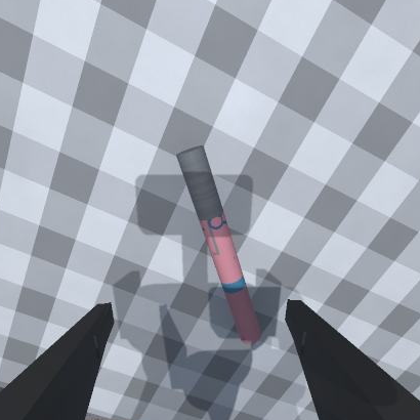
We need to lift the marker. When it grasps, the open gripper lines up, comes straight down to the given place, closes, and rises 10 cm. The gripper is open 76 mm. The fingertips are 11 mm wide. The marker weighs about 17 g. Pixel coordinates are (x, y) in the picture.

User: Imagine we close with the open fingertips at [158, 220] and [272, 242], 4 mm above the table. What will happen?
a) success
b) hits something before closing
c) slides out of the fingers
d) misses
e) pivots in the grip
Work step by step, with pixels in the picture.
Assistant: Way in: clear.
The fingers overlap it by 12 mm from their tips.
Width at the pads: 25 mm
Once gripped, the pads press on it head-on.
Weight: about 17 g
Center of mass: [224, 255], 16 mm horizontally from the middle of where it's gripped
The pads can hold that.
Answer: a
